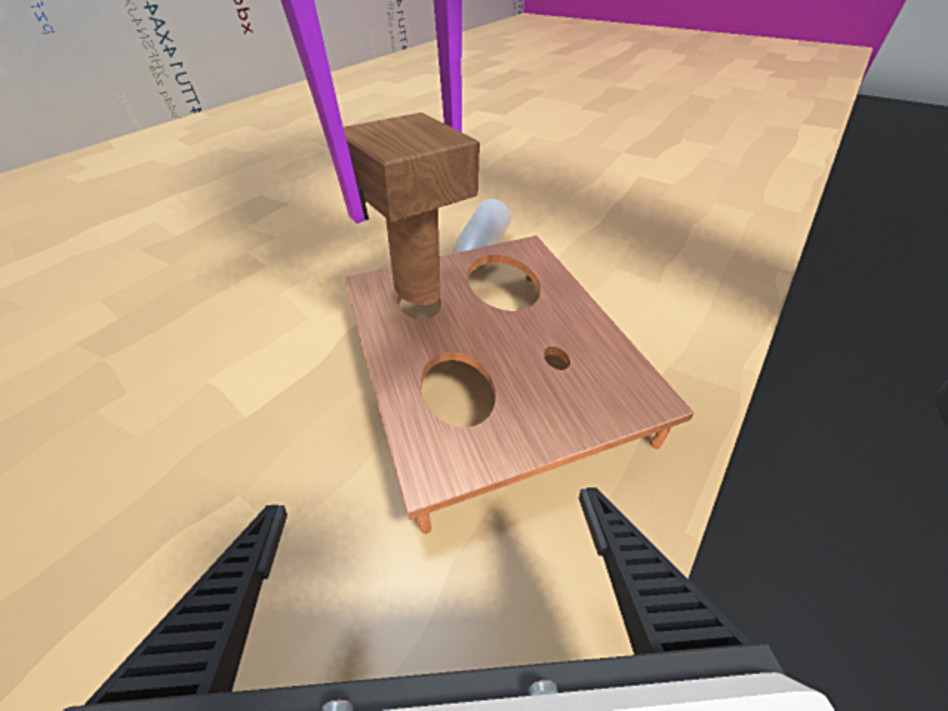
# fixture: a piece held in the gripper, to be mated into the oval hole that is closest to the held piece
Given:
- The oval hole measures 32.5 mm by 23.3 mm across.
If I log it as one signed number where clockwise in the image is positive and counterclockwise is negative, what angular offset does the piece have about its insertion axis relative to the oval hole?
-17°
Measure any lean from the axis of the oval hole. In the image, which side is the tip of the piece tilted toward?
Left
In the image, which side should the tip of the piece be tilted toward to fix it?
Right
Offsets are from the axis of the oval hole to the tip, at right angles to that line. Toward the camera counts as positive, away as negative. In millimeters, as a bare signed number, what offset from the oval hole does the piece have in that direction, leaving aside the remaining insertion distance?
-3.5
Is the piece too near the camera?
No
